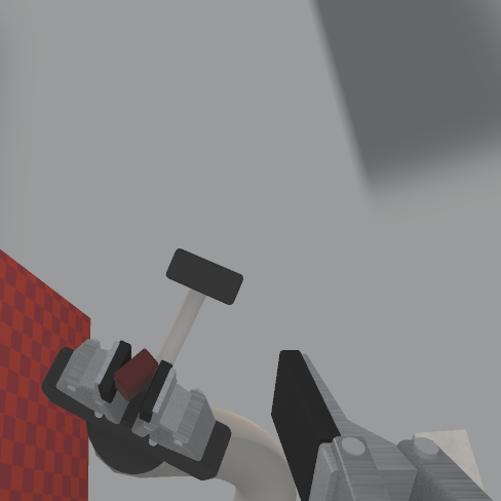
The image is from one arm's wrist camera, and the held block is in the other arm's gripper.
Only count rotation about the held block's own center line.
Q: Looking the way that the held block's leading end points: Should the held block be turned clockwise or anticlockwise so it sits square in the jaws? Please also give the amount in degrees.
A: 24° clockwise

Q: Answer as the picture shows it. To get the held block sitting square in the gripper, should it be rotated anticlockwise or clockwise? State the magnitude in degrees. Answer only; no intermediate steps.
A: 24° anticlockwise

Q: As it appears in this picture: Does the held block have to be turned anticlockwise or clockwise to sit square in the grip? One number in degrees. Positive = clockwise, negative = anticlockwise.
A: -24

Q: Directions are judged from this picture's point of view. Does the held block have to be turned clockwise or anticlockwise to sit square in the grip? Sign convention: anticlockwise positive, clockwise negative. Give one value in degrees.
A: 24
